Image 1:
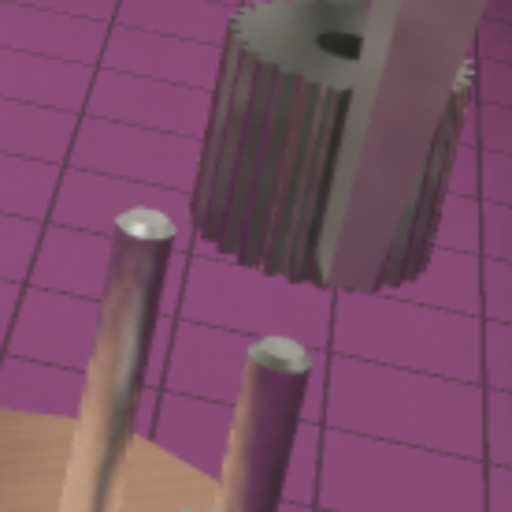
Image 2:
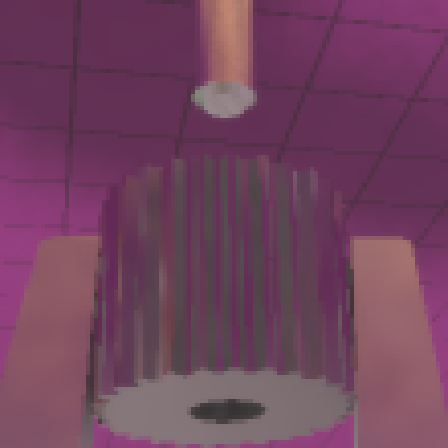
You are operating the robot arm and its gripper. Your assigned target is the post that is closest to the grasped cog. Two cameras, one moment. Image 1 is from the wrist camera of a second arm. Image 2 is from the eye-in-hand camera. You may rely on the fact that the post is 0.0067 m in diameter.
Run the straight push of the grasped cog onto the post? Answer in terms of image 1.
Yes. It's lined up and straight, so slide it straight on.
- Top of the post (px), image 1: (282, 347)
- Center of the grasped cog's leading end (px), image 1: (308, 234)
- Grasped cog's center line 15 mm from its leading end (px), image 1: (338, 99)
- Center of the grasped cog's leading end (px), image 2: (224, 214)
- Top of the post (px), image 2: (224, 105)
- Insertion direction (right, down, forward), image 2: [-0.06, -0.88, 0.47]
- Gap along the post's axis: 13.2 mm
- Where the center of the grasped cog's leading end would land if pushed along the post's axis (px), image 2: (222, 105)
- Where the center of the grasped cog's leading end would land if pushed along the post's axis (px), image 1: (282, 348)
